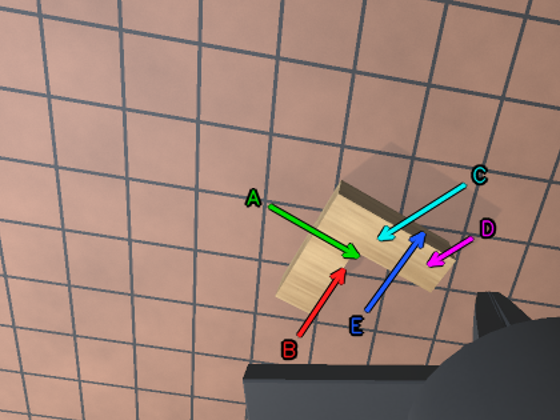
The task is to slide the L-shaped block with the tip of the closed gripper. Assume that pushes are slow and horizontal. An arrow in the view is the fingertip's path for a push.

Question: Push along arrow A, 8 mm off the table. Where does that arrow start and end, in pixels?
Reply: From [270, 206] to [356, 255]

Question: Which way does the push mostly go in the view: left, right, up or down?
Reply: right

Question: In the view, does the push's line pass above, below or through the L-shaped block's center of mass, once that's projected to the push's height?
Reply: Below it

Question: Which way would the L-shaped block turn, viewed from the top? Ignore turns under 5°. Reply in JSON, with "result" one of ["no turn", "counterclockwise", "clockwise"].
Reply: {"result": "counterclockwise"}
